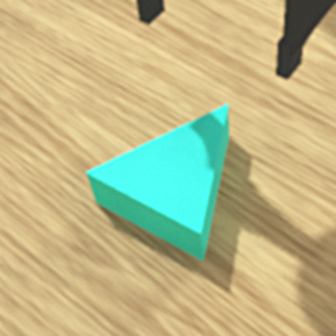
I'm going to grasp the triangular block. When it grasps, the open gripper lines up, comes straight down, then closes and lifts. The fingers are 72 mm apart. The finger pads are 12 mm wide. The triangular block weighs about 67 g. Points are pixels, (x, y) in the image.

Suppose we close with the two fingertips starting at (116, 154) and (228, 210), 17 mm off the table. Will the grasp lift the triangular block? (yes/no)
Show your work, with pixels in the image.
Way in: clear.
The fingers overlap it by 8 mm from their tips.
Width at the pads: 56 mm
Once gripped, the pads press on it about 25° from head-on.
Weight: about 67 g
Center of mass: (174, 182), 4 mm horizontally from the middle of where it's gripped
The pads can hold that.
Answer: yes
